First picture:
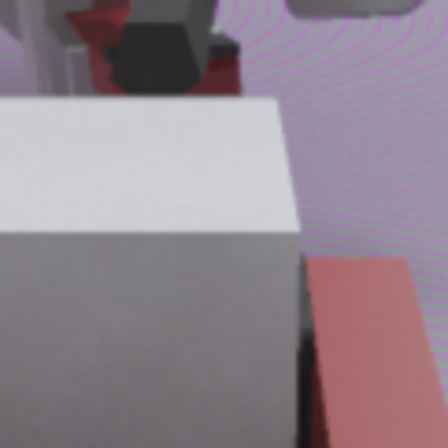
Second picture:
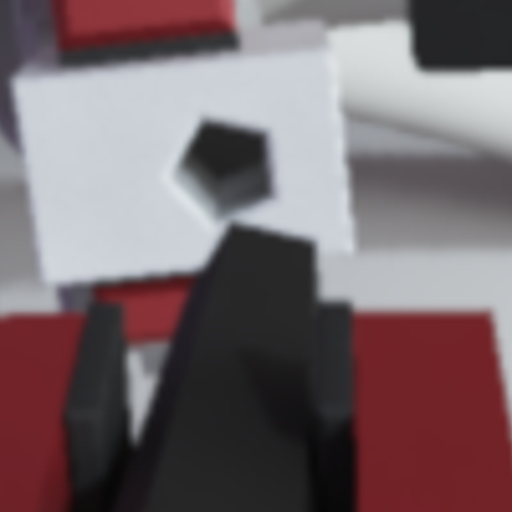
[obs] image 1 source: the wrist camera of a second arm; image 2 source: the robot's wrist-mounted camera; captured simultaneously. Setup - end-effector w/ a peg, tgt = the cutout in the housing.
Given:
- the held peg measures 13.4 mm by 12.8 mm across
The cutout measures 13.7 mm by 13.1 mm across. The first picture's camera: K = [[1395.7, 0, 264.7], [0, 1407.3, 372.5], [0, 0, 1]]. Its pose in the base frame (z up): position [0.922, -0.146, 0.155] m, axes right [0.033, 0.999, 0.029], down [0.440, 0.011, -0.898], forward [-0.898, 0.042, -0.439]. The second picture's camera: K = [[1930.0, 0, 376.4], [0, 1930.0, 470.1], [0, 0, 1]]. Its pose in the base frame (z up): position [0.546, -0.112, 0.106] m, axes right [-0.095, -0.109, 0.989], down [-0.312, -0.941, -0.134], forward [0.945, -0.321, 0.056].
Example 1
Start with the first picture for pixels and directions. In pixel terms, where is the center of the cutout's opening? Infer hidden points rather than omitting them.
(129, 255)
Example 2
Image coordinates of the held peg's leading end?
(155, 64)
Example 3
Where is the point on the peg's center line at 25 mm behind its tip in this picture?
(166, 37)
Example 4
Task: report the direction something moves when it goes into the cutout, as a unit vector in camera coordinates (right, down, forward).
[0.03, 0.41, -0.91]
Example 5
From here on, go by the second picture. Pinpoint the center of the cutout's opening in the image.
(224, 171)
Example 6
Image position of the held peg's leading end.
(260, 287)
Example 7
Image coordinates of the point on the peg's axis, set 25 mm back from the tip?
(249, 347)
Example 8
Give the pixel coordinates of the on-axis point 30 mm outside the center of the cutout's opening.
(220, 216)
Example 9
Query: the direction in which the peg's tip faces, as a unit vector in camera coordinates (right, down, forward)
[-0.02, -0.29, 0.96]
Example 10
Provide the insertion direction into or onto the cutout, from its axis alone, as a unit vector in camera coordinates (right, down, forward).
[-0.06, -0.32, 0.95]
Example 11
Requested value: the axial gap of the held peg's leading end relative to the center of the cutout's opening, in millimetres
67.9
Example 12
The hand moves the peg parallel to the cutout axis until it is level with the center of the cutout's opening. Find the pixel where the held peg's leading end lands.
(258, 167)
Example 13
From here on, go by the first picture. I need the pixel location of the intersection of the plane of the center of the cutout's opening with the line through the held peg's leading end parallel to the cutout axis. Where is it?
(128, 212)
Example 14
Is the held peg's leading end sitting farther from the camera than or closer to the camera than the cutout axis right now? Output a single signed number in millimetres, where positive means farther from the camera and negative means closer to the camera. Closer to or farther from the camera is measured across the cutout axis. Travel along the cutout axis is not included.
-4.3
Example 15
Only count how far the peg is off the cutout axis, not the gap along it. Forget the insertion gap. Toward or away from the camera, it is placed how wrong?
Too much toward the camera
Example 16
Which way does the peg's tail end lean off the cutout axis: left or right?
right
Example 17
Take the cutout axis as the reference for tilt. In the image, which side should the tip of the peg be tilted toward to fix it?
Right
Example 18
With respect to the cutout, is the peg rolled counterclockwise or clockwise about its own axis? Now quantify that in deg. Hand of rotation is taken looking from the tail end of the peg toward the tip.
1.1° clockwise
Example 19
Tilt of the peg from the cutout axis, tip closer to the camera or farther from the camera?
closer
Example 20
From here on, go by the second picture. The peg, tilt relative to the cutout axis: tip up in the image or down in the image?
down
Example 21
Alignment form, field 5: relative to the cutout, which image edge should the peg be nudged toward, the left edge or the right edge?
Left edge
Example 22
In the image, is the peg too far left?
No
